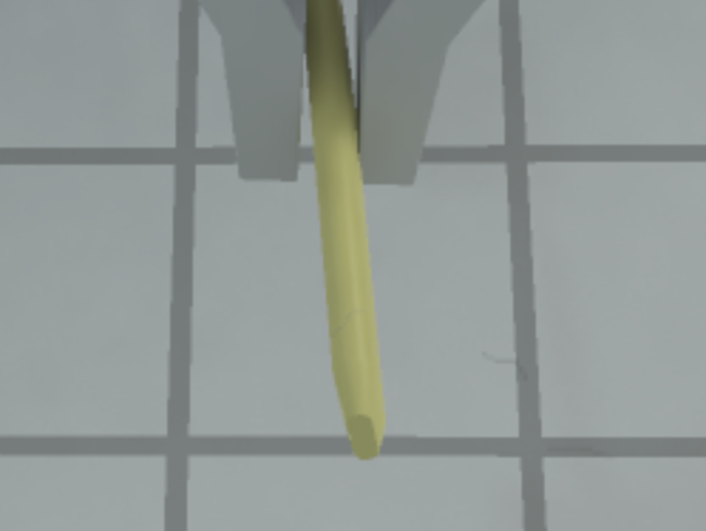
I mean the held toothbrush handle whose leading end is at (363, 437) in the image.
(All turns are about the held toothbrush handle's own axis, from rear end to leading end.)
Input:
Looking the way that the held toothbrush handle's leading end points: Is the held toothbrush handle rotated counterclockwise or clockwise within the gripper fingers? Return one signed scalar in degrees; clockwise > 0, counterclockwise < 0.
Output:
+10
